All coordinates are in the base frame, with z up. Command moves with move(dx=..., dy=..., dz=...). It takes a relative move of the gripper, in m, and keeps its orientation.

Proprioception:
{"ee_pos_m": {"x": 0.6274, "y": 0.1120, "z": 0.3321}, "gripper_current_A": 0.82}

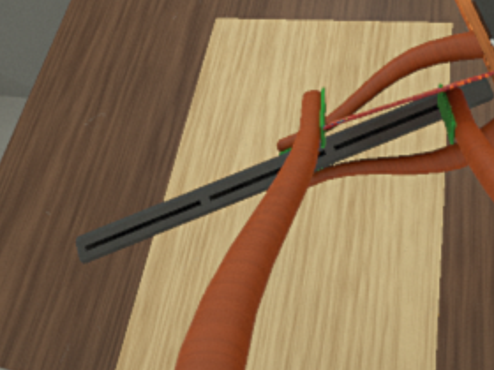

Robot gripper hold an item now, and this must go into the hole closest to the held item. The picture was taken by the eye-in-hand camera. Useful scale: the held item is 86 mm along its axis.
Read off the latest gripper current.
0.82 A
